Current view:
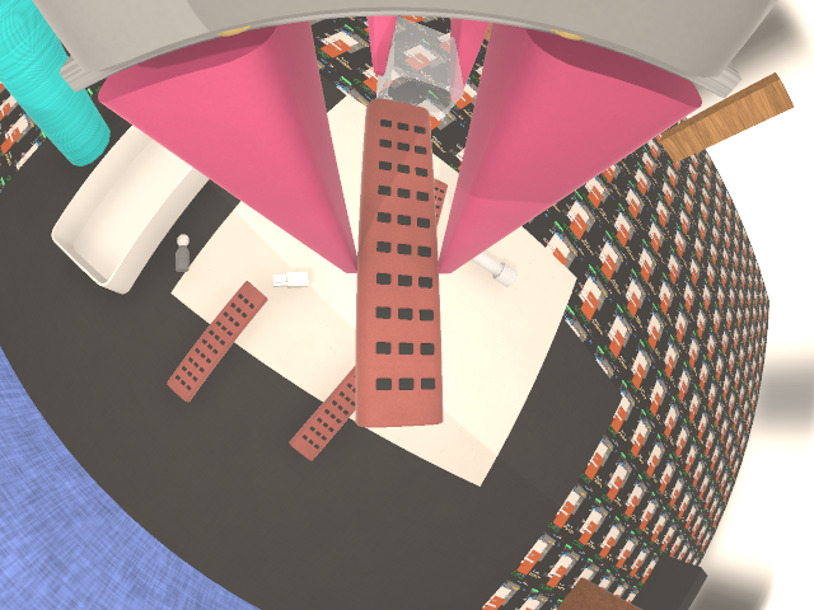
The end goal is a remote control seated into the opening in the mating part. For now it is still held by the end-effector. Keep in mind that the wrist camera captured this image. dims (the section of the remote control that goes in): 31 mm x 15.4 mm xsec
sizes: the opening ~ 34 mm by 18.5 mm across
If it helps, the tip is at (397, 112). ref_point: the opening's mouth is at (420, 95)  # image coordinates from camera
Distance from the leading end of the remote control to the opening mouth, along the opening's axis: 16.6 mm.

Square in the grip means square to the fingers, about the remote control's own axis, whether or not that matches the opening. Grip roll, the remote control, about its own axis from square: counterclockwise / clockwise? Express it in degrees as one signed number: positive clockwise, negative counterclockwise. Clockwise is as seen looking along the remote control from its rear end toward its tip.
17
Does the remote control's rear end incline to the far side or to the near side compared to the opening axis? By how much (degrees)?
1° to the far side
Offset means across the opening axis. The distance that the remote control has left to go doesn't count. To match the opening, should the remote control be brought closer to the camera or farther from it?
Farther
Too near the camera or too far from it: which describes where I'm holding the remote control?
Too near the camera.
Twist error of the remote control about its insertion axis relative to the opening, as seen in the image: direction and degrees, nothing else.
counterclockwise 6°
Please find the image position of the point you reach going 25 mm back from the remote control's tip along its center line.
(397, 150)
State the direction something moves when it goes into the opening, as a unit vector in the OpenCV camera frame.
[0.00, -0.97, 0.26]
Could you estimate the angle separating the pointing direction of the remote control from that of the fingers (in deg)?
91
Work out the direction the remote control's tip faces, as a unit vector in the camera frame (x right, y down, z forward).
[-0.01, -0.97, 0.23]
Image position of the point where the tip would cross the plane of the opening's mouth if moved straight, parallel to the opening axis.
(398, 91)
